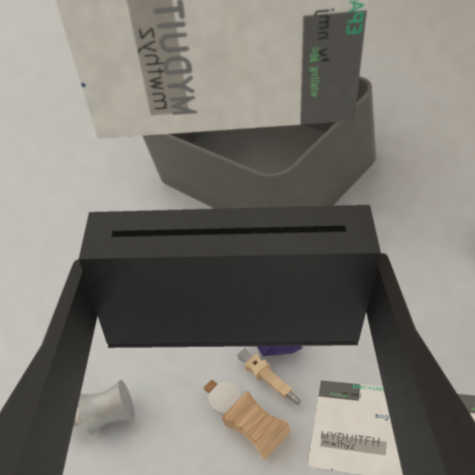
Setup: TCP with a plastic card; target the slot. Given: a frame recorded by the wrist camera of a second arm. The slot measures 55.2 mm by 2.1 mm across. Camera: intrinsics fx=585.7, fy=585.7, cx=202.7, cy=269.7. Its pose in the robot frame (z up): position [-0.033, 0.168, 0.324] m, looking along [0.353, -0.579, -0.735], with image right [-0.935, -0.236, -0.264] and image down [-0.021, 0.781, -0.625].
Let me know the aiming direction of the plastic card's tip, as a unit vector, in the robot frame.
[0.16, 0.02, -0.99]
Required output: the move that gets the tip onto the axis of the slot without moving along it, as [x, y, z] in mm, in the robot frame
[-1.3, 5.7, 0.0]
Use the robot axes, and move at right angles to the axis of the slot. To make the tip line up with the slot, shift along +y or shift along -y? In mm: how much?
+y, 5.7 mm
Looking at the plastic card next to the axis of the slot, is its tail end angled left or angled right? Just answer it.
Left
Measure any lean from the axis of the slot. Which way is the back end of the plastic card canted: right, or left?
It's canted left.
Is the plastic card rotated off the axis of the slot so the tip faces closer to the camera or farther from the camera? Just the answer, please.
Farther
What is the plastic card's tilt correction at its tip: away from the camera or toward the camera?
The tip needs 2° toward the camera.
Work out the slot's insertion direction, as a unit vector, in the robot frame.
[0.20, 0.06, -0.98]
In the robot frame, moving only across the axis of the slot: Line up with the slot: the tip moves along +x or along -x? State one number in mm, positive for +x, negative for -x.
-1.3
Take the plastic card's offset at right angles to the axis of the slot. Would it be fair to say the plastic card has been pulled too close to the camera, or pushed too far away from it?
pushed
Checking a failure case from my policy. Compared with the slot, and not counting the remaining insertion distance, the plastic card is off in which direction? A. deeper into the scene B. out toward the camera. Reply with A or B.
A
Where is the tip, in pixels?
[223, 129]
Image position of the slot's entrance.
[227, 231]
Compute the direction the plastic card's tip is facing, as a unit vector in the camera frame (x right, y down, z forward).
[0.11, 0.63, 0.77]
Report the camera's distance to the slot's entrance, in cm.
13.9 cm
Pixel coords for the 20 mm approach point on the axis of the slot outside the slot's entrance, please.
[224, 164]
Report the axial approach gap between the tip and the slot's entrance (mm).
24.7 mm
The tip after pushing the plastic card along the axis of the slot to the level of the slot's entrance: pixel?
[227, 214]
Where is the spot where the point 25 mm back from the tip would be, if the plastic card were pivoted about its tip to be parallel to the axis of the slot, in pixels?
[218, 12]
